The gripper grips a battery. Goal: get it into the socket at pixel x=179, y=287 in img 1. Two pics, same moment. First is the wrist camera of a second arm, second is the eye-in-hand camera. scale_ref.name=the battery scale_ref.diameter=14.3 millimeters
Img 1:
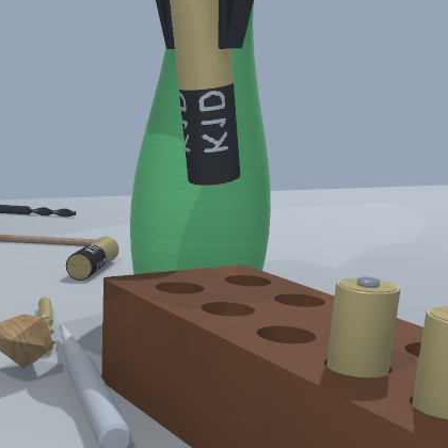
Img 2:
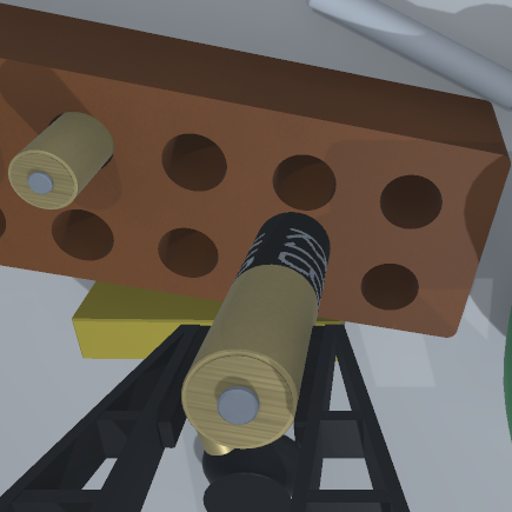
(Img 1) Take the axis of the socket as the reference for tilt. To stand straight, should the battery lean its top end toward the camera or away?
away
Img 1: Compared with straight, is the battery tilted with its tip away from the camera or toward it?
It's tilted with its tip away from the camera.
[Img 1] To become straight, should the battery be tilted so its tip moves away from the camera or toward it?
It should be tilted so its tip moves toward the camera.
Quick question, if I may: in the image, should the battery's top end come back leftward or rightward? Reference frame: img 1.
It should come back 9° rightward.
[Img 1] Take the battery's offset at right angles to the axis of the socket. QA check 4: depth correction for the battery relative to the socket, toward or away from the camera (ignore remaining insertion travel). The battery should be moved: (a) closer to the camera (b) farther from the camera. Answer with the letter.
b
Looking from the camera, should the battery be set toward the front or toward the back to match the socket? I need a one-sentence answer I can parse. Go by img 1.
It should be set toward the back.
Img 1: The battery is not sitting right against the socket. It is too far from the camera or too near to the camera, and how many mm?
Too near to the camera, by 25 mm.
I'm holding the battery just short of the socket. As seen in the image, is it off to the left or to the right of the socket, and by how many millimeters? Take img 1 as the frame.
To the right, 8 mm
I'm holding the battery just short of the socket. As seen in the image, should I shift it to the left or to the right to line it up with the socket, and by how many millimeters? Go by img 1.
To the left, 8 mm
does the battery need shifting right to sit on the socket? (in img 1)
no
